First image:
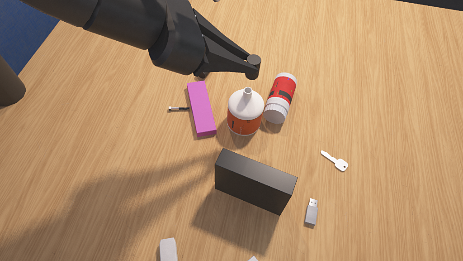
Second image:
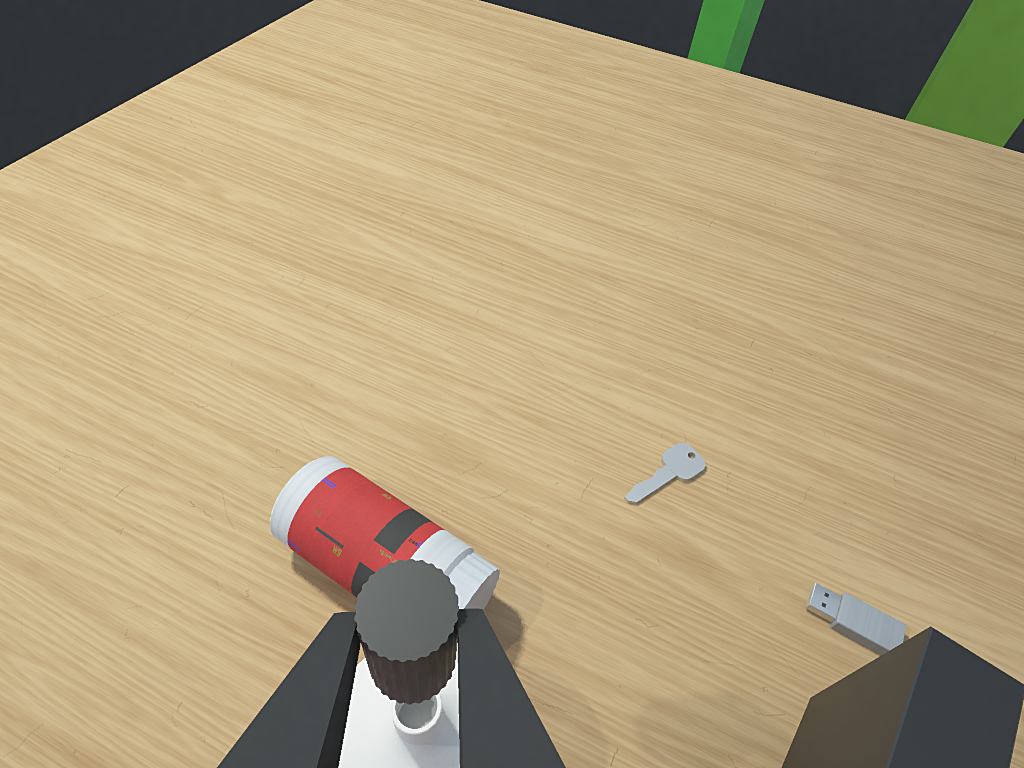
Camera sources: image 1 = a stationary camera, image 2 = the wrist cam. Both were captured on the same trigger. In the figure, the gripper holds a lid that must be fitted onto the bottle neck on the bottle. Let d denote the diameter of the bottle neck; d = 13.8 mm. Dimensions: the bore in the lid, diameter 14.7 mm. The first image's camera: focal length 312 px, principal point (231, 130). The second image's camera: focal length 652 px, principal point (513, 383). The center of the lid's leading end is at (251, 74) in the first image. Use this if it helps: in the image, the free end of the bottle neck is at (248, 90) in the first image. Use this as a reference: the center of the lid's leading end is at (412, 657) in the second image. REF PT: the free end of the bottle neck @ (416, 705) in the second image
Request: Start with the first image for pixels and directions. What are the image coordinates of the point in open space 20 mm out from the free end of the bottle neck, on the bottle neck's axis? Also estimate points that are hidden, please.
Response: (249, 81)
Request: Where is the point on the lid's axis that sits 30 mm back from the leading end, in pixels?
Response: (253, 60)
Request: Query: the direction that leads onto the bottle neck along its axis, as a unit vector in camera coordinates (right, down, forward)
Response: [-0.04, 0.53, 0.85]
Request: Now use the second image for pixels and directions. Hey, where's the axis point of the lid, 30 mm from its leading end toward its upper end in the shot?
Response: (407, 610)
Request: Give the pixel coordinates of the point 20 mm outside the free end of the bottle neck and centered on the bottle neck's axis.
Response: (413, 685)
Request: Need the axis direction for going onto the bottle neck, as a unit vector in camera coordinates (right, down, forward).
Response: [-0.07, 0.63, 0.78]
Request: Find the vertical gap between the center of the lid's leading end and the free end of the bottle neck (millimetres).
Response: 35.2 mm
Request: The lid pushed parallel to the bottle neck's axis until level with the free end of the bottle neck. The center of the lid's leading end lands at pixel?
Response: (418, 696)
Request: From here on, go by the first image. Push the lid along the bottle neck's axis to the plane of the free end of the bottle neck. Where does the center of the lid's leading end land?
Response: (249, 90)
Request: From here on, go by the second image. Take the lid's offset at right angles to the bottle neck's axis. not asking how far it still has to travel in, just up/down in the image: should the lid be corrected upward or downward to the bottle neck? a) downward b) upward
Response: a
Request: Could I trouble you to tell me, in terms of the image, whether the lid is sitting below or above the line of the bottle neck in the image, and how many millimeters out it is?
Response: Above, 2.2 mm
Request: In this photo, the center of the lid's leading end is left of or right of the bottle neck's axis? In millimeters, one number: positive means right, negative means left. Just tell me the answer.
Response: 0.4
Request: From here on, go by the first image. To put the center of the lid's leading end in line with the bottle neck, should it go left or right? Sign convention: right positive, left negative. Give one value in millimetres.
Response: -2.2
